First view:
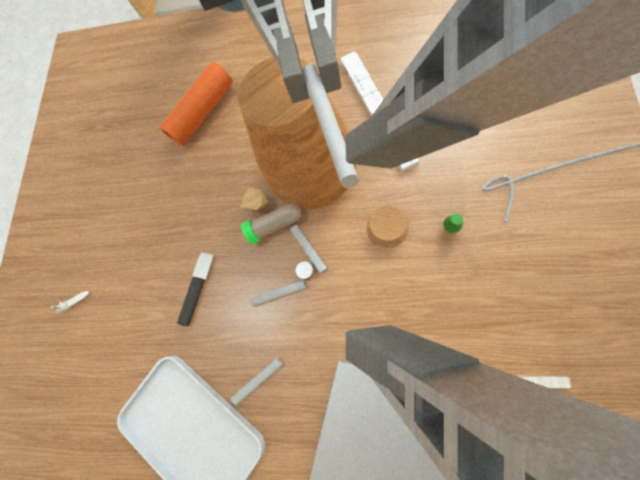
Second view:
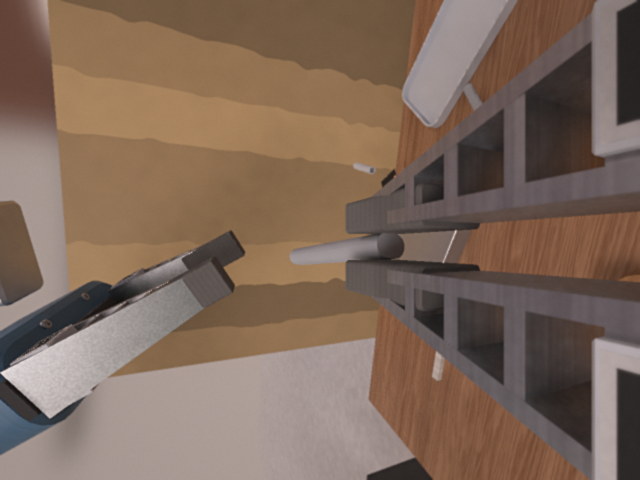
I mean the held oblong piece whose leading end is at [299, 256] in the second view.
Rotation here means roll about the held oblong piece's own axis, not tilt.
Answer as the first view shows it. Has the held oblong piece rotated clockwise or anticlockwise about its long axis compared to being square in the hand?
Anticlockwise
